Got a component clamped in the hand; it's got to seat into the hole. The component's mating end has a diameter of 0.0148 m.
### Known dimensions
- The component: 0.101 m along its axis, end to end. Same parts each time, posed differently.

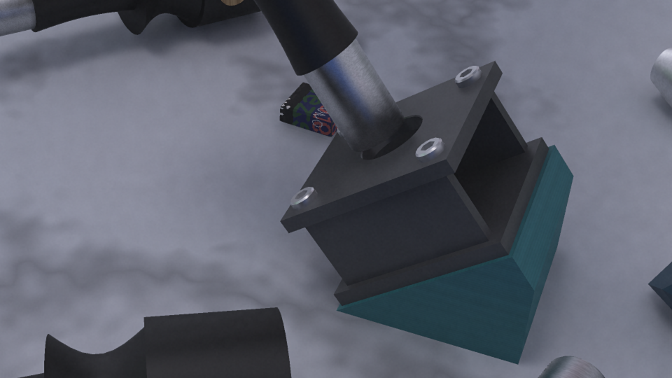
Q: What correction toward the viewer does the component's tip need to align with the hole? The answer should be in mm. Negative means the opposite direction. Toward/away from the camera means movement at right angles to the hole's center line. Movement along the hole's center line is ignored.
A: -1.0
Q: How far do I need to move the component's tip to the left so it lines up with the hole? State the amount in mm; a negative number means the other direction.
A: -2.1
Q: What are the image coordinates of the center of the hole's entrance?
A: (391, 137)
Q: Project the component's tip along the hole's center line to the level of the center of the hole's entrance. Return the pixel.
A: (384, 143)
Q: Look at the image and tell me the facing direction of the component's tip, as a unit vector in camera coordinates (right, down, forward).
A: [0.53, 0.79, 0.30]
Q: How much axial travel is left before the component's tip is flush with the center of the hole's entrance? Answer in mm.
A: 2.7 mm

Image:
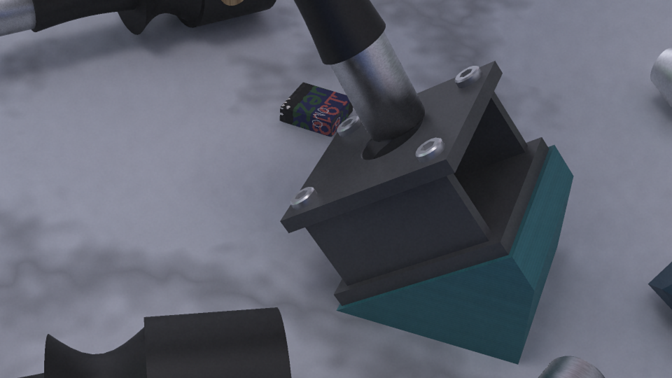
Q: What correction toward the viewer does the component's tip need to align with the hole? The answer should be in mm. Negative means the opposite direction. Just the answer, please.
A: 1.4
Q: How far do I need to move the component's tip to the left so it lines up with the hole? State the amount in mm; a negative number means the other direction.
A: 3.0
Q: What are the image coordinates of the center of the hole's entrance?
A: (391, 137)
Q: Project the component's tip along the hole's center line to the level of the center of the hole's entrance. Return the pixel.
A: (400, 128)
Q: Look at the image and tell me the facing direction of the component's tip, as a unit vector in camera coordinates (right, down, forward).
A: [0.46, 0.80, 0.39]
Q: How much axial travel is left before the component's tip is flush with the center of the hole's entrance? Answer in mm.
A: 1.1 mm
